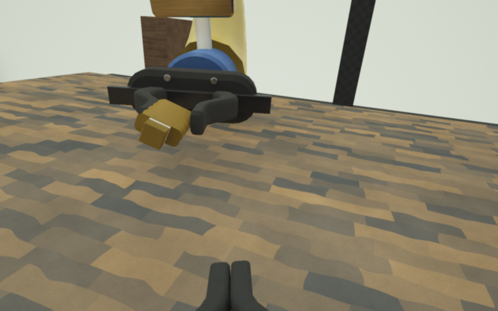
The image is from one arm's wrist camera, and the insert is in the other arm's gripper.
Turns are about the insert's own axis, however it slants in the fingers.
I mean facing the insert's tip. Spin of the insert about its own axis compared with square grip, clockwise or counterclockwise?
Clockwise
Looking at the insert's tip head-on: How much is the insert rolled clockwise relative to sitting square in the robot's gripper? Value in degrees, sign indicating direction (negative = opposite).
23
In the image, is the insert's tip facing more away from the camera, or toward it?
Toward
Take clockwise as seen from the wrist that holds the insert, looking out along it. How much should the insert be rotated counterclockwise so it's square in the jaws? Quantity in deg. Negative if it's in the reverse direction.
-23
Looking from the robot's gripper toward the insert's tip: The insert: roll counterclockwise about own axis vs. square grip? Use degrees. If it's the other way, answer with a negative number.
23
